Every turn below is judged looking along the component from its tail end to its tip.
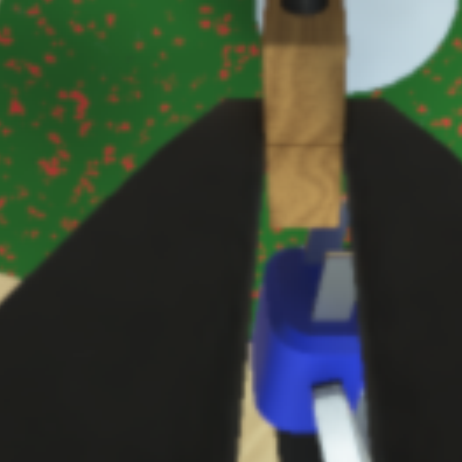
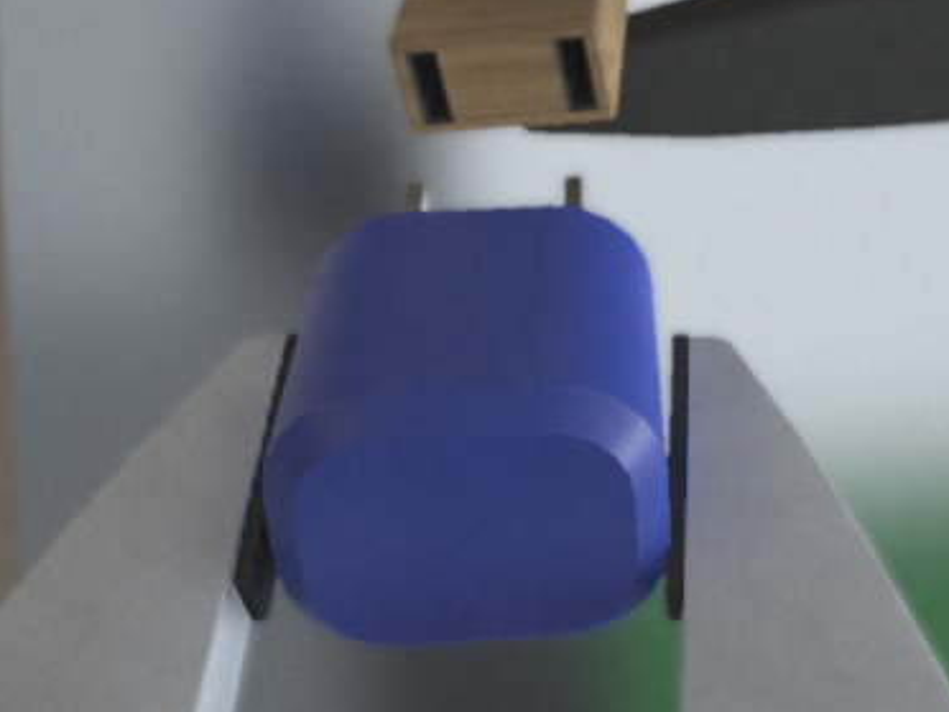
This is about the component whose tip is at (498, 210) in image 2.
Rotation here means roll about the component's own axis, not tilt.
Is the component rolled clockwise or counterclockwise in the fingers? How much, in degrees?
counterclockwise, 1°
